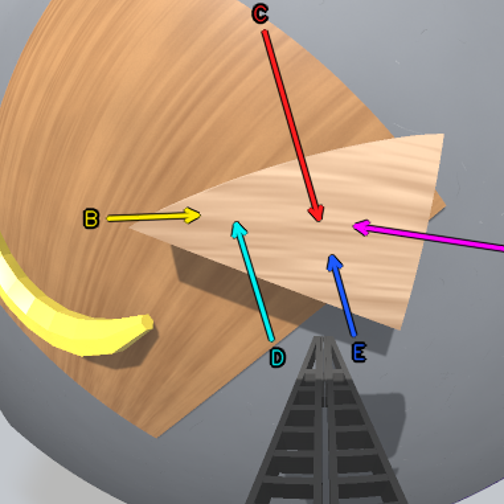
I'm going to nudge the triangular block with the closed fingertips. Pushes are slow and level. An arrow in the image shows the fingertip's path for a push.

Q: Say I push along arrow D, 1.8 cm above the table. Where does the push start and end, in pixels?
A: From [271, 339] to [236, 224]

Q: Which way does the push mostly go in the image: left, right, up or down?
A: up

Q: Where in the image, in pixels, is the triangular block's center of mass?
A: [318, 220]

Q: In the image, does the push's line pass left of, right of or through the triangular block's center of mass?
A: Left of it

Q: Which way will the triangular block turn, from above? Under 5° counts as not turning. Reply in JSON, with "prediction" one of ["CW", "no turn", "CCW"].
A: {"prediction": "CW"}
